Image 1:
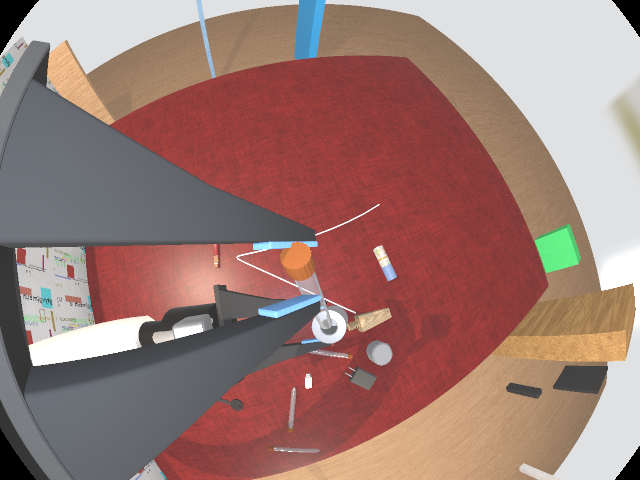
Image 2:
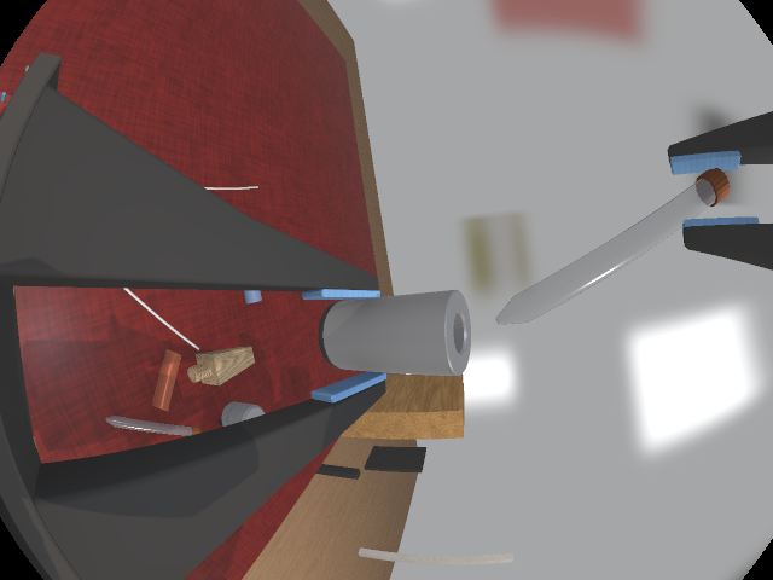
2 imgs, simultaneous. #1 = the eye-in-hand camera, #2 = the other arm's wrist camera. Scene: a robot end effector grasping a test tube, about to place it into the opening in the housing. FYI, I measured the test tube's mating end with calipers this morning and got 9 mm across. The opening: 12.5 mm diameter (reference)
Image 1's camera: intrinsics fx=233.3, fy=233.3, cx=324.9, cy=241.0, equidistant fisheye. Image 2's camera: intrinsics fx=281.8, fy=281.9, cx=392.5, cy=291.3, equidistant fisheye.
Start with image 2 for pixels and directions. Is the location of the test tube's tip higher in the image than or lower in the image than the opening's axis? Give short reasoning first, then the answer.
Tip at (497, 321), opening at (460, 332)
Gap along the axis ≈ 11.8 mm
Pushed straight in, it lands at (460, 323)
Its miss has a component of 9.2 px toward the top of the picture
Scale that way ≈ 3.18 px/mm
Offset = 9.2 / 3.18 = 2.9 mm
So: Higher

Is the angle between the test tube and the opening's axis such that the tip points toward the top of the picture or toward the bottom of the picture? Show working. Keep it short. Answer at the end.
Tip at (497, 321)
50 mm back along its center line: (632, 243)
If it were straight, that would be at (654, 307)
The difference has a component of 66.8 px toward the top of the picture
At about 3.43 px/mm, that's 66.8 / 3.43 = 19.5 mm
Its tail end leans asin(19.5 / 50) = 23° that way, so its tip points toward the bottom of the picture
So: Down

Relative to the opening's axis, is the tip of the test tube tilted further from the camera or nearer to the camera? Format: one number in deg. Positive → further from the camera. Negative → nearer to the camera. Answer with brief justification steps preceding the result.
If it were straight, the test tube would be seen about 81° from end-on
It's seen about 84° from end-on
Its tail end leans 84 - 81 = 3° further from the camera, so its tip points nearer to the camera
So: -3

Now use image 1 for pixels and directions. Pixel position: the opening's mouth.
(328, 327)

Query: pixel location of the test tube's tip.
(327, 325)

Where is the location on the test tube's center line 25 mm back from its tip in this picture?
(322, 316)

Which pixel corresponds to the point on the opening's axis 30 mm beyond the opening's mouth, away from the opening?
(323, 334)

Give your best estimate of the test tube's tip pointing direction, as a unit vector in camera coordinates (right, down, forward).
[0.12, 0.57, 0.82]

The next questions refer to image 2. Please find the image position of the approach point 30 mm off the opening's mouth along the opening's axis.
(557, 327)

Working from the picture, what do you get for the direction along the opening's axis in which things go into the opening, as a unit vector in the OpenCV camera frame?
[-0.86, 0.09, 0.50]

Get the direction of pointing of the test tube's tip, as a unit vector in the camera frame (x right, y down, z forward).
[-0.80, 0.47, 0.38]

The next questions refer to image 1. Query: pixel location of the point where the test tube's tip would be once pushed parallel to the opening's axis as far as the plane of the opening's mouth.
(328, 323)

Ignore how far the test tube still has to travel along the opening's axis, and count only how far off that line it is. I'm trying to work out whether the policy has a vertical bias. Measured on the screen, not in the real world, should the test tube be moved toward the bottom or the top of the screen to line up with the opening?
Bottom

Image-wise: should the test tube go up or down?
Down
